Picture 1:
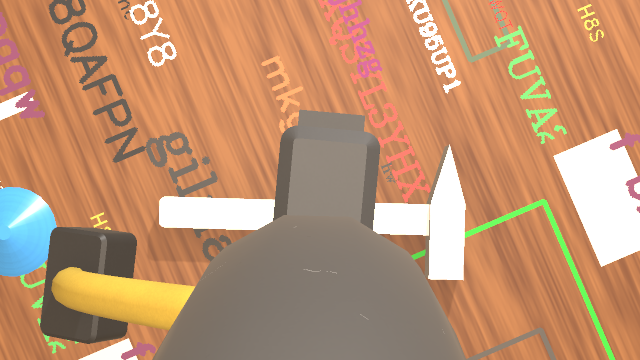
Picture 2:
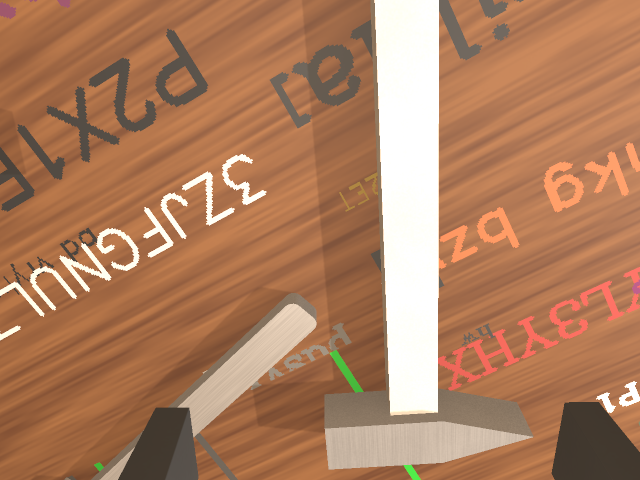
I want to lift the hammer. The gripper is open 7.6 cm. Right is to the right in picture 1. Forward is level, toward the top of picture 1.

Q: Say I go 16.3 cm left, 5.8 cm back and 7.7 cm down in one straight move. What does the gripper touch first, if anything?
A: Nothing
